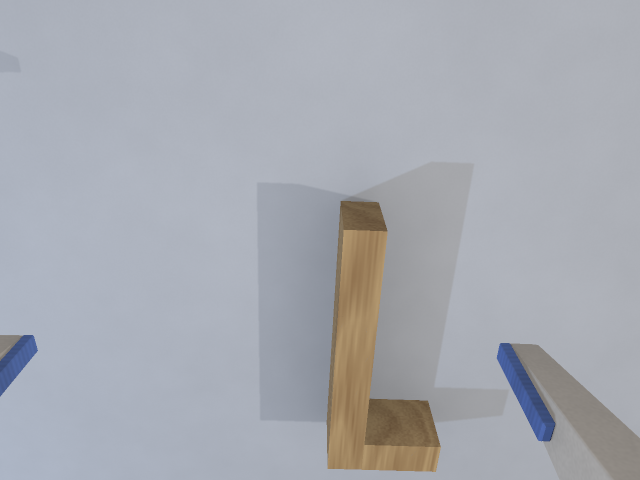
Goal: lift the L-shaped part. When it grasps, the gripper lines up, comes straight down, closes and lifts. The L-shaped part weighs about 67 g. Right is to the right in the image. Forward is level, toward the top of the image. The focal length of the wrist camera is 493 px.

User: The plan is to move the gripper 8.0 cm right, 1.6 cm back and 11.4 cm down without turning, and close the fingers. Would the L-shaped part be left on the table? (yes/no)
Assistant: yes

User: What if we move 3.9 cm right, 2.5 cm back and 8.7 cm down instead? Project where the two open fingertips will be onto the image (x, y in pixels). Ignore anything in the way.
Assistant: (259, 260) and (514, 265)

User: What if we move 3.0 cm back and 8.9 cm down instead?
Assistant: (166, 268) and (416, 273)
